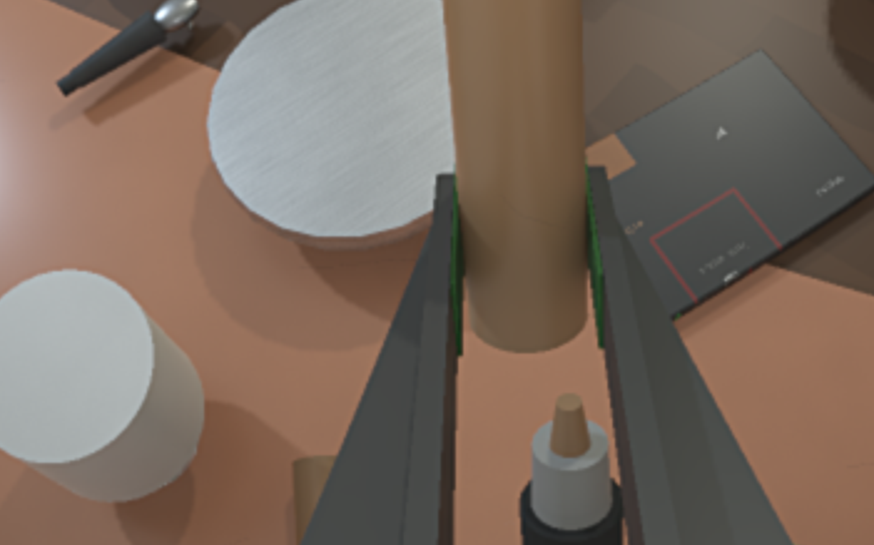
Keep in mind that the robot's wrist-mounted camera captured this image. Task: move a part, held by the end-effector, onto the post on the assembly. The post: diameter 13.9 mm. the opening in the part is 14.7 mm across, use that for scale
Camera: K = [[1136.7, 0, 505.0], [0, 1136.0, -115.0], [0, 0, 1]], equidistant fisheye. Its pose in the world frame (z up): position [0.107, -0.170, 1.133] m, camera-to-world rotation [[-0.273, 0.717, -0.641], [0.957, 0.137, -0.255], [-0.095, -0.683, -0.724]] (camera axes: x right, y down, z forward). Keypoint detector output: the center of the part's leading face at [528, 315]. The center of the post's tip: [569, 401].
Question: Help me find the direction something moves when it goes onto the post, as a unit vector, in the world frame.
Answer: [0.46, 0.10, -0.88]

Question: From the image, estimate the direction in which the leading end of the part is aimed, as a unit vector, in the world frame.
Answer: [0.46, 0.10, -0.88]

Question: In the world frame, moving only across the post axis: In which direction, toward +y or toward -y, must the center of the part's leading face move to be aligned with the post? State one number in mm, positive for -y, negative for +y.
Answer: -3

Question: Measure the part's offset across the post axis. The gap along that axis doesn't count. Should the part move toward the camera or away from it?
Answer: away

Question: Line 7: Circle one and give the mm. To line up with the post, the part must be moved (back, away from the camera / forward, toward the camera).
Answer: Back, away from the camera, 7 mm

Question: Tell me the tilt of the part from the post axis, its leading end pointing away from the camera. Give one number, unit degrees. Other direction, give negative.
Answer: 0

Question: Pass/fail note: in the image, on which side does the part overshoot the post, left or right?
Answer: Left

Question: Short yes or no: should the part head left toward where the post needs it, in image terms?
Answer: No

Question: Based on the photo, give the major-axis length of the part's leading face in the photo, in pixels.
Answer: 119 px

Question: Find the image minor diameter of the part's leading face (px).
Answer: 75 px

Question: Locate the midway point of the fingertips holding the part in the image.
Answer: [521, 190]

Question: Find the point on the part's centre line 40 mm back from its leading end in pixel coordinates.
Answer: [515, 68]

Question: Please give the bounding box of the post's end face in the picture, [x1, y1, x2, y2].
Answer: [556, 392, 582, 410]

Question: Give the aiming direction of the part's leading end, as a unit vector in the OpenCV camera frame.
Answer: [0.05, 0.95, 0.31]

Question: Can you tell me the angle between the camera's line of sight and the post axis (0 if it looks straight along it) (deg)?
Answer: 45 deg

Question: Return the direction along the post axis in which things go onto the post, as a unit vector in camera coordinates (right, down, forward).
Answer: [0.05, 0.95, 0.32]

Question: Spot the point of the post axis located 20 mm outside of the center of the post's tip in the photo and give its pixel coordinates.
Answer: [566, 307]

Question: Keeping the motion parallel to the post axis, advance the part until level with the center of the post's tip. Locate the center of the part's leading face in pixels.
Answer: [535, 435]

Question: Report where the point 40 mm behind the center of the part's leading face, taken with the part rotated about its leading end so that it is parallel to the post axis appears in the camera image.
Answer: [515, 68]
